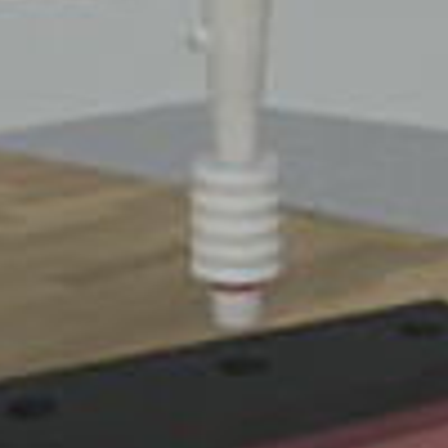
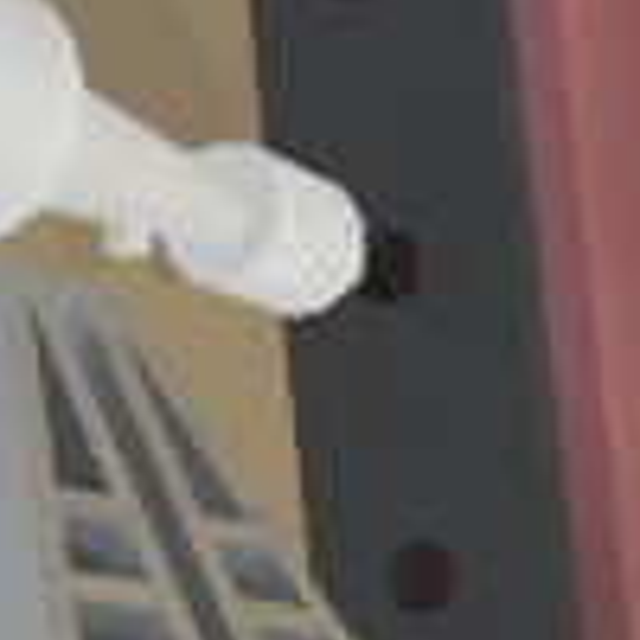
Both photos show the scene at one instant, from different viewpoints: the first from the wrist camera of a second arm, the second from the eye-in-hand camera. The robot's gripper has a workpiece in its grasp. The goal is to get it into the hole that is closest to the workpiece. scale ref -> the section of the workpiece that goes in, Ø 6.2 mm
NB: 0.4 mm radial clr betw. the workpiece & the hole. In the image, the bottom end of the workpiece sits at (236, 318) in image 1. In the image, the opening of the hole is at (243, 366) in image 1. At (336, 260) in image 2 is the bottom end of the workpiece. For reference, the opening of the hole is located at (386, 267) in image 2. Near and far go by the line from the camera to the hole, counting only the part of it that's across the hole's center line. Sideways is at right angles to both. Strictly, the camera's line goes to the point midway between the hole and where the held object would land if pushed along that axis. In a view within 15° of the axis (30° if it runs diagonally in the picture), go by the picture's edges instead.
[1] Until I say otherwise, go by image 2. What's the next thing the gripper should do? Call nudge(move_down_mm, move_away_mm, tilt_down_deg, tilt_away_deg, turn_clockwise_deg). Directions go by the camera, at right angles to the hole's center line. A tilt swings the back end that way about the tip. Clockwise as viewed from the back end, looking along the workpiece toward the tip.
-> nudge(-1.0, -1.6, 1, 3, 0)
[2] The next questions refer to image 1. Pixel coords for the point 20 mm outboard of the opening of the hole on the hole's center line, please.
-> (241, 224)
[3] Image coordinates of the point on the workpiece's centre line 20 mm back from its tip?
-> (236, 176)
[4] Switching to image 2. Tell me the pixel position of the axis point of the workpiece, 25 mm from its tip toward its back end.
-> (203, 206)
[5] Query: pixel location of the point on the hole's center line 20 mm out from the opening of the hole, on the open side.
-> (278, 227)
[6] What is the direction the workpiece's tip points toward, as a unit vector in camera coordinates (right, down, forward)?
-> [0.49, -0.02, 0.87]
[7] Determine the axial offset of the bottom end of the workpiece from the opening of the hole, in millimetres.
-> 6.4
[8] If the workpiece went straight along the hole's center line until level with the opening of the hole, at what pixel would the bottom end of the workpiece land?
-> (369, 272)
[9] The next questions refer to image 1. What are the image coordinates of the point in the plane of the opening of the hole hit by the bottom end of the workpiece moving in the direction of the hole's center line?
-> (237, 361)
